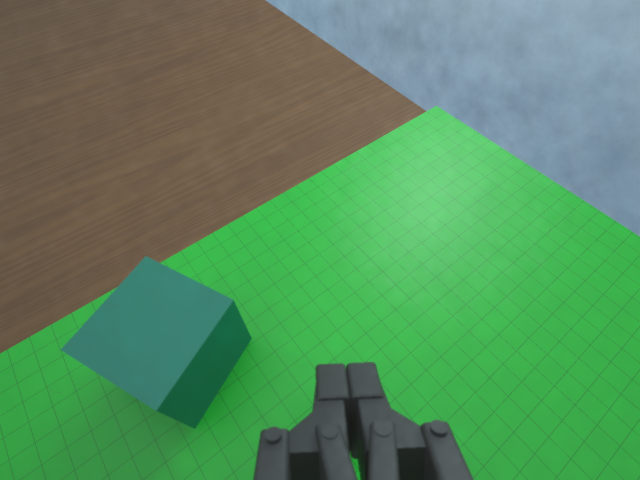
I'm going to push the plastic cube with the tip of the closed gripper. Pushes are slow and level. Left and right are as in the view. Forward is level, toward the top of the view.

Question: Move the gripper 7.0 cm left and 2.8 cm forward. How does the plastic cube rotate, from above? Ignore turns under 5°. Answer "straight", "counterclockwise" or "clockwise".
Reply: counterclockwise
